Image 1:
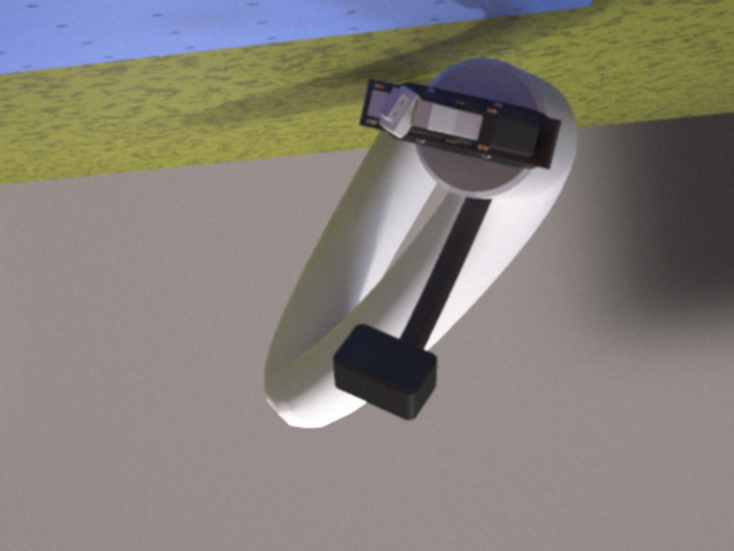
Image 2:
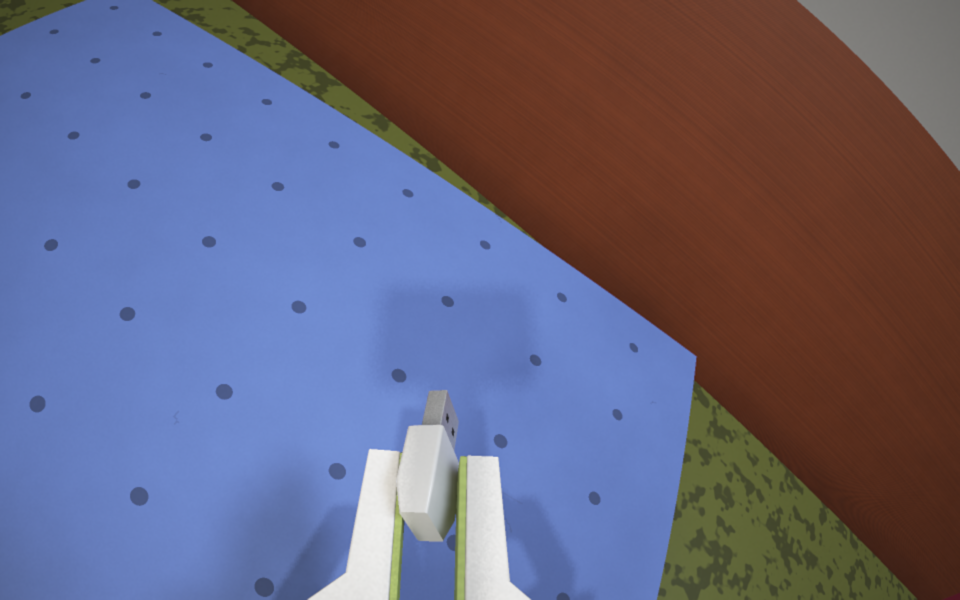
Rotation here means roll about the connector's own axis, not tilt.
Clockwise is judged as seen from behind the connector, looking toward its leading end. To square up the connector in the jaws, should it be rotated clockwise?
yes
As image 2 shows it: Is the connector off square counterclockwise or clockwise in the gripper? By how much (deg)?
16.9° counterclockwise
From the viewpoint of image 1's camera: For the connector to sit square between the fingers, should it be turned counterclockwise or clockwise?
counterclockwise
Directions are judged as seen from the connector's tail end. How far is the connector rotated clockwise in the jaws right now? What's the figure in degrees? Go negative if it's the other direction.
-16.9
